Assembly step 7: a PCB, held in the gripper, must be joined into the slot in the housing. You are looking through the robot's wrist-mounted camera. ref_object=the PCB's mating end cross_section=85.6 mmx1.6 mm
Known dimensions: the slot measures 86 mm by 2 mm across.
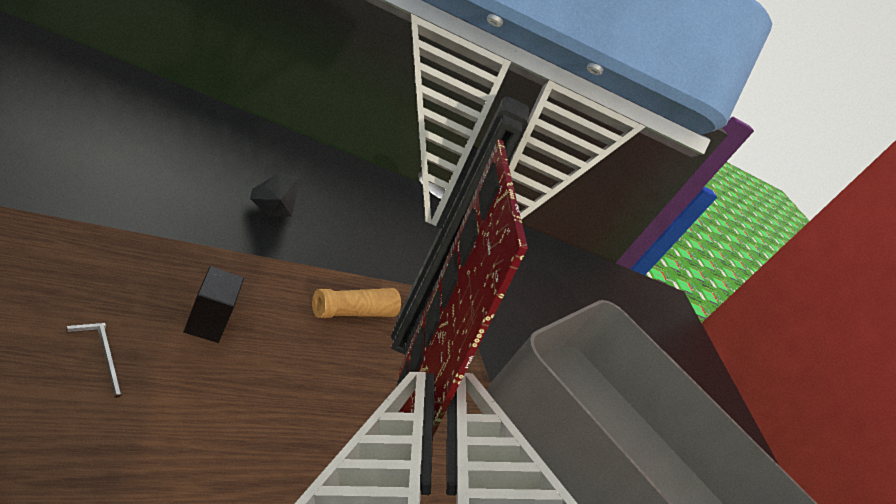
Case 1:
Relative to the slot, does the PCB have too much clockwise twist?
No.
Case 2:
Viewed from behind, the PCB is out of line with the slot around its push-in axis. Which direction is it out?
Counterclockwise
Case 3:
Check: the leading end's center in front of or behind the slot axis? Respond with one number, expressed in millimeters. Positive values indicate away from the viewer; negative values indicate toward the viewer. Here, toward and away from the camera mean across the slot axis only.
-0.5
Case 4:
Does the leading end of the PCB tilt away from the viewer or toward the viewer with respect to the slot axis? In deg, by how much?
1 degree toward
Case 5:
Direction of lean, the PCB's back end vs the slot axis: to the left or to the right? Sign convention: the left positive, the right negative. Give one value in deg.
-9
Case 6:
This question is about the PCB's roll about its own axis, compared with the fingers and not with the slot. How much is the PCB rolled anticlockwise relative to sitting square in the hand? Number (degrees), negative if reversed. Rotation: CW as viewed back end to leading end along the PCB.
-19
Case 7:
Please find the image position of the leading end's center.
(445, 266)
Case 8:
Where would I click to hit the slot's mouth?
(449, 251)
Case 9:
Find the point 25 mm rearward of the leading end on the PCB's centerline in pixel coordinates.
(445, 316)
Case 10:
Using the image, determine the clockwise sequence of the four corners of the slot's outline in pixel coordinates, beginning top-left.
(503, 136), (509, 139), (405, 346), (399, 343)
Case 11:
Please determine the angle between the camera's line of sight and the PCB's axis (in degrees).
32
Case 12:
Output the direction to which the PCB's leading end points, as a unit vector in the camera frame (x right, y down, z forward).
[0.00, -0.50, 0.86]
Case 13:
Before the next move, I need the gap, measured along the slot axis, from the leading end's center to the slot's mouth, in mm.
11.0
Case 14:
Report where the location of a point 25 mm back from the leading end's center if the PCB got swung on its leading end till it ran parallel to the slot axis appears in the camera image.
(432, 311)
